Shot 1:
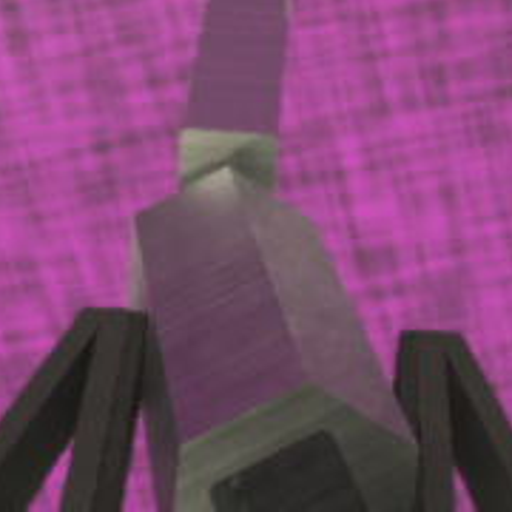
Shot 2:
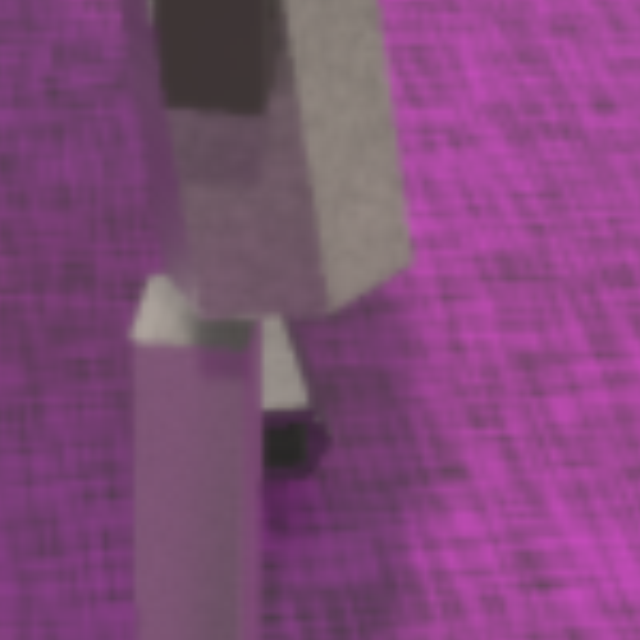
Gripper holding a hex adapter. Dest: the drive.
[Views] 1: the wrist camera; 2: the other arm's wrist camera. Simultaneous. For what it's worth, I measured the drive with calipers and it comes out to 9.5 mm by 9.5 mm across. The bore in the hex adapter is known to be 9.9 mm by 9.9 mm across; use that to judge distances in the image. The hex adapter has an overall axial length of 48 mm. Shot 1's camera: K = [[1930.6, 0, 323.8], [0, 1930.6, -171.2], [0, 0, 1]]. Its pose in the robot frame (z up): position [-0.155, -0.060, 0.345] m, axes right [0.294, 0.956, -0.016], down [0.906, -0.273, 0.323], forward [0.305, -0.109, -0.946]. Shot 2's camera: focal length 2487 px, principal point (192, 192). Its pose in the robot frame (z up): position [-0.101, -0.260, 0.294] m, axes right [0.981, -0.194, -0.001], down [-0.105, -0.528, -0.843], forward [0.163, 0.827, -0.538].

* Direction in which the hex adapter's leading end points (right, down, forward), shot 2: [0.15, 0.92, 0.35]
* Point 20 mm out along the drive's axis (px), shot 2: (198, 98)
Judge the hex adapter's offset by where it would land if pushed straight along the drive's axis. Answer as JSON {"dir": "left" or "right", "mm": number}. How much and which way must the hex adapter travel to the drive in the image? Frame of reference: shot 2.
{"dir": "left", "mm": 7.1}
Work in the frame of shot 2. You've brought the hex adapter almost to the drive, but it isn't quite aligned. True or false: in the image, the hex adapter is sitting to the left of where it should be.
False
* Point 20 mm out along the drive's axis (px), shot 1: (212, 287)
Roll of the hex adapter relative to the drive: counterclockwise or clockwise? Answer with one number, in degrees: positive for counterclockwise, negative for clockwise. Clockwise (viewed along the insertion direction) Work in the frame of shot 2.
28
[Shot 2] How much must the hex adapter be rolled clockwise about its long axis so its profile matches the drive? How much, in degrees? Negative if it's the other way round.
28
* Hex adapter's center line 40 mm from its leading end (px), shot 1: (278, 460)
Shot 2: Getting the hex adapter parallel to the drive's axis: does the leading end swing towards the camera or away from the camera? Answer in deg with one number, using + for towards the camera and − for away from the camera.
-11
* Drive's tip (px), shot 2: (198, 311)
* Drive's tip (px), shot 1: (227, 175)
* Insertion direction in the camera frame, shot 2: [0.00, 0.84, 0.54]
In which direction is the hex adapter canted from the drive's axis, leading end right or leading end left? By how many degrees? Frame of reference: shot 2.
Right, 9°
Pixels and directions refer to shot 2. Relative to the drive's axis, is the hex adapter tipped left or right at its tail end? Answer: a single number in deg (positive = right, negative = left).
-9
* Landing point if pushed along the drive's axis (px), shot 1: (222, 240)
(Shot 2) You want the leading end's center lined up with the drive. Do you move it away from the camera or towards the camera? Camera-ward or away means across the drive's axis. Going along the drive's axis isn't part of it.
Away
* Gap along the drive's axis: 4.7 mm
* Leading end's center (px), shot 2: (288, 273)
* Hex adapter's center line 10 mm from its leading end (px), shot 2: (270, 156)
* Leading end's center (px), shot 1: (218, 265)
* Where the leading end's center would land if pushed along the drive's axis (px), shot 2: (286, 321)
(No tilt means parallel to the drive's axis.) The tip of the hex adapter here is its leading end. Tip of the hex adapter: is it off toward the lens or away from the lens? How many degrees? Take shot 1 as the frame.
Away from the lens, 11°
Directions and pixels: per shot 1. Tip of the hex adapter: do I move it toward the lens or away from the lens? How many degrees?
Toward the lens, 11°
